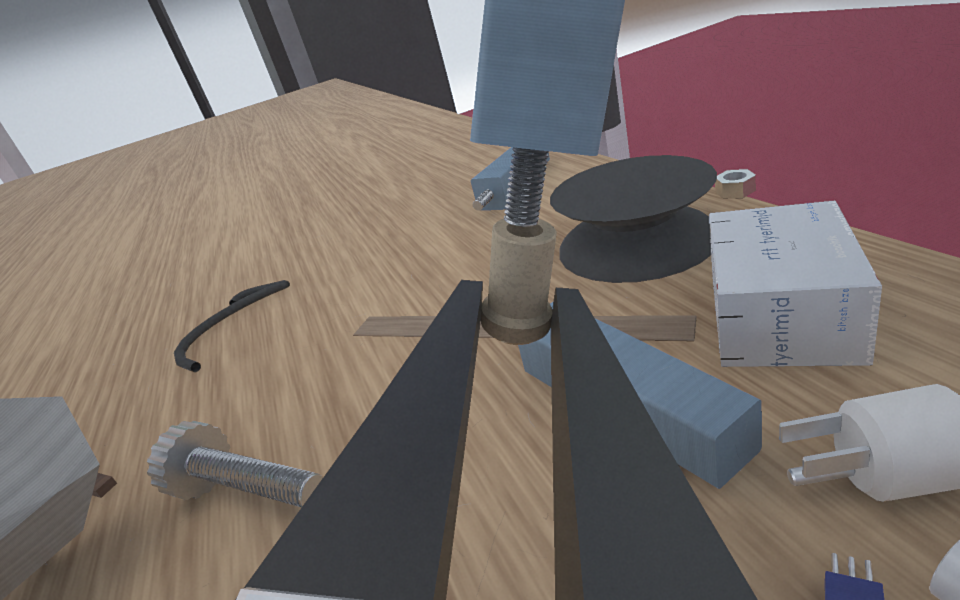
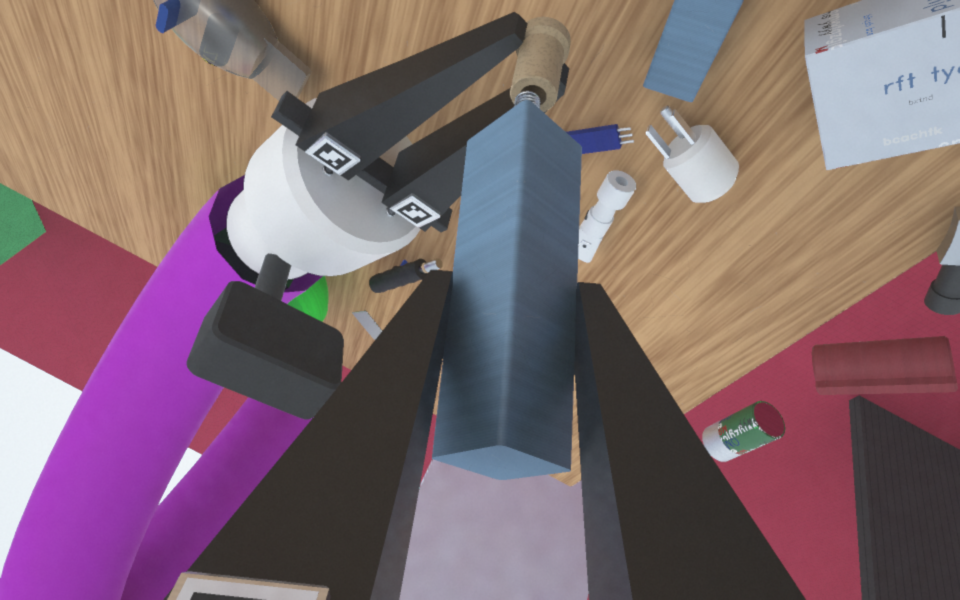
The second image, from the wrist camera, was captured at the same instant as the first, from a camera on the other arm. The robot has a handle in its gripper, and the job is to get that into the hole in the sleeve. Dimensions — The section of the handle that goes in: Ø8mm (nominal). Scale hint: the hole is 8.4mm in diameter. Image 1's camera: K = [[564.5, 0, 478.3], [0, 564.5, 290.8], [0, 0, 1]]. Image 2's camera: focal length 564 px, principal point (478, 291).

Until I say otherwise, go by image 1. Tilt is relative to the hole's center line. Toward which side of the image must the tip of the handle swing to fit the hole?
Right
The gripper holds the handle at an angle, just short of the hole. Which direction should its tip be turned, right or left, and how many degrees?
Right, 2 degrees
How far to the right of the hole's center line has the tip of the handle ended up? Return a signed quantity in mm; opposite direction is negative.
-1.0
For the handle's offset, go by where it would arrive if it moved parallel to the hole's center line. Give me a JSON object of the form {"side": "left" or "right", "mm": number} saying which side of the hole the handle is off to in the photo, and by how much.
{"side": "left", "mm": 1.0}
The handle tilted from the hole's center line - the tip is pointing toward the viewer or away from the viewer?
Toward
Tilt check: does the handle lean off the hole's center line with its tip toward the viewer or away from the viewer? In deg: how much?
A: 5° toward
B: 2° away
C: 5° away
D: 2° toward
A
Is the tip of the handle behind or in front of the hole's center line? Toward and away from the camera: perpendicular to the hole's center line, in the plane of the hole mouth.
In front
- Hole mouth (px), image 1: (524, 228)
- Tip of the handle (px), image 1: (520, 220)
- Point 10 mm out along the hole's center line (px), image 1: (528, 187)
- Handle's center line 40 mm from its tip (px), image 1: (548, 25)
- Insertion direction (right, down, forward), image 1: [-0.04, 0.84, 0.54]
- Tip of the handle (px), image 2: (527, 100)
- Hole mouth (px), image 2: (533, 95)
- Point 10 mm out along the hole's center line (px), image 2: (528, 118)
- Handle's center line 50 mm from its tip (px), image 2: (517, 231)
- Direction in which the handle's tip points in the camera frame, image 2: [0.09, -0.86, 0.50]
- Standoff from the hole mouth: 2.4 mm
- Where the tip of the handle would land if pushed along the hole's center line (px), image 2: (528, 95)
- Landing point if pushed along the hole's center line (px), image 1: (520, 230)
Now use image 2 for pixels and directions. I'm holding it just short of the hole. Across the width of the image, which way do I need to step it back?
To the right.
